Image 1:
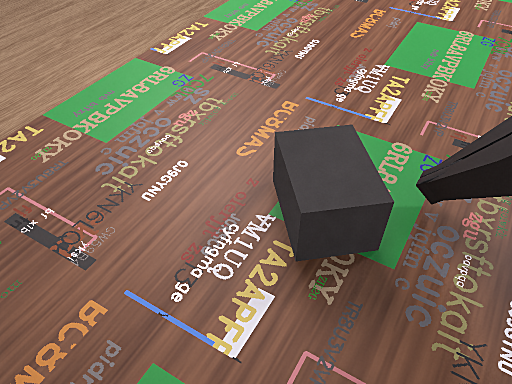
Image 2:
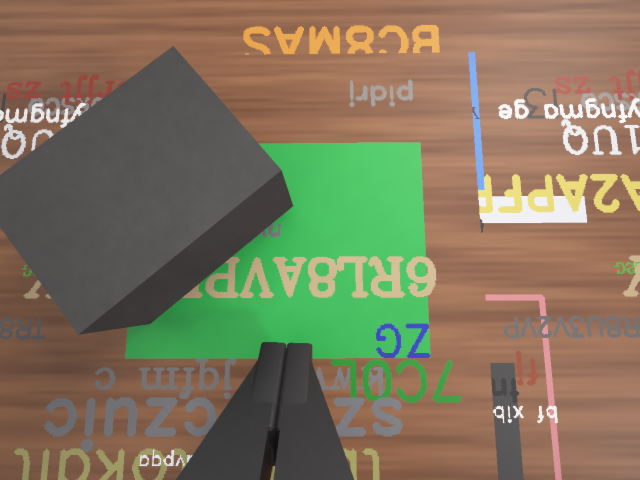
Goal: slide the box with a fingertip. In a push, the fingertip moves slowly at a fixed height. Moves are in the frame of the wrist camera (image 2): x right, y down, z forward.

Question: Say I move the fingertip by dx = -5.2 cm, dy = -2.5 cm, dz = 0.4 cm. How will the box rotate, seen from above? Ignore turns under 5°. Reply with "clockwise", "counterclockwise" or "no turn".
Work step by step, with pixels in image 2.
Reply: The push goes from [287, 360] to [115, 273].
In image 2, it goes mostly left.
The center of mass is at [160, 200]. Projected to the push's height, it's at [169, 206].
The push's line passes below the center of mass.
Pushing left, below the center of mass, turns it clockwise.
Answer: clockwise
